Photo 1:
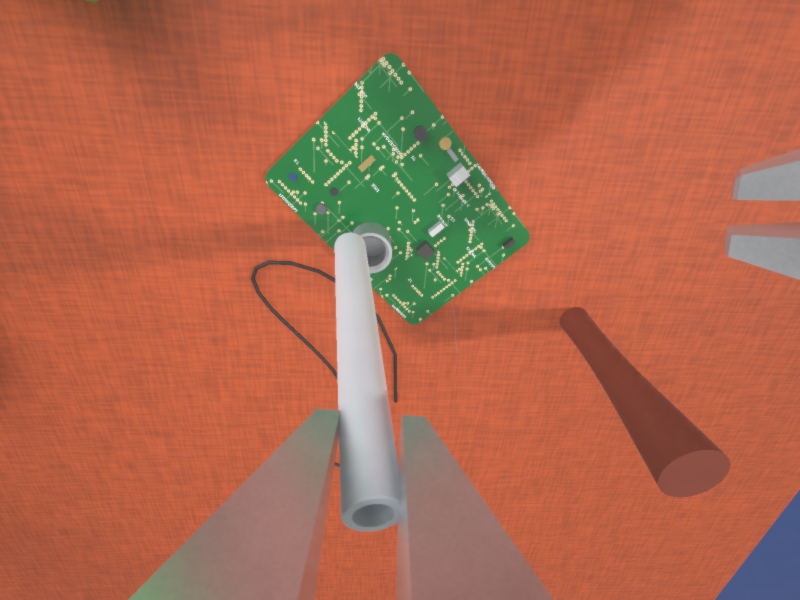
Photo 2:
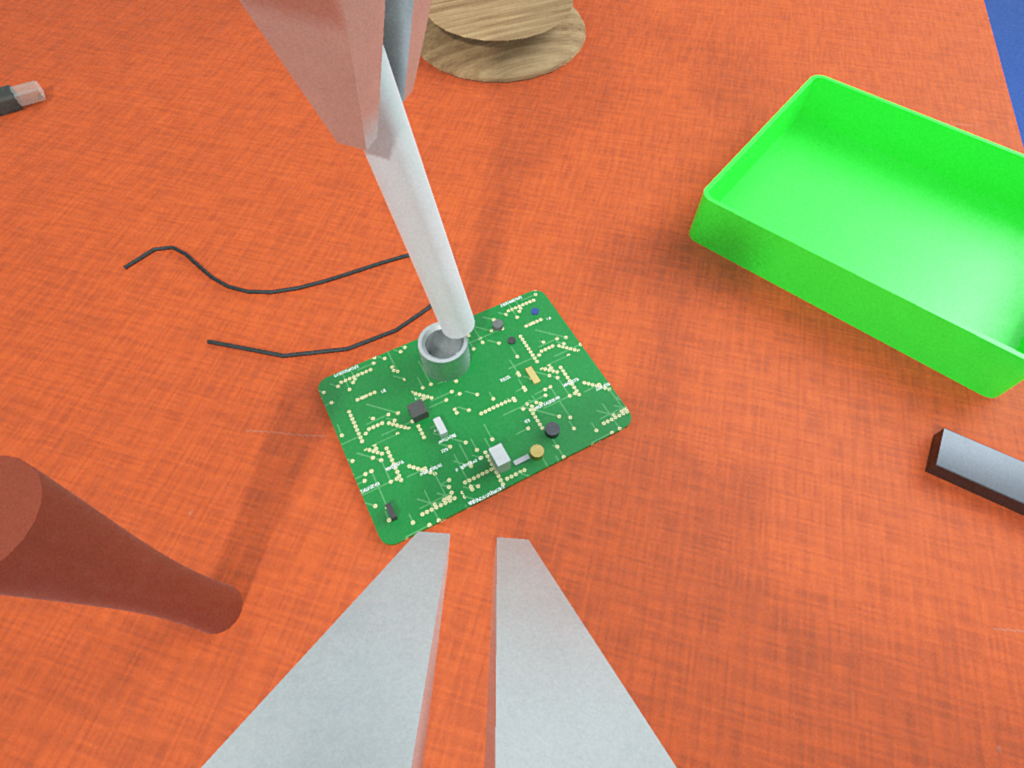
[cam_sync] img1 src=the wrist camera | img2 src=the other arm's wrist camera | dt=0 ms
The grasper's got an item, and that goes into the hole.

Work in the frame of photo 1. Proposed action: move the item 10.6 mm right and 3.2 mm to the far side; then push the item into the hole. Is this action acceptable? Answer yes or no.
No. Tilt the item's back end 6° left and 5° to the near side, pivoting on its tip. Then make that move, and slide it straight in.
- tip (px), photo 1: (350,246)
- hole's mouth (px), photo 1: (370,253)
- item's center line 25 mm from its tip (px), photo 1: (352,272)
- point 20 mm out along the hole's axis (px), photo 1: (369,270)
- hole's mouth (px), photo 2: (442,341)
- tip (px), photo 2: (457,324)
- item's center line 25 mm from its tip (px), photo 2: (445,292)
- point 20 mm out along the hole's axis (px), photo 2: (437,314)
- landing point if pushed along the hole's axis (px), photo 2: (458,325)
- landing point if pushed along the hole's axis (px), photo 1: (350,245)
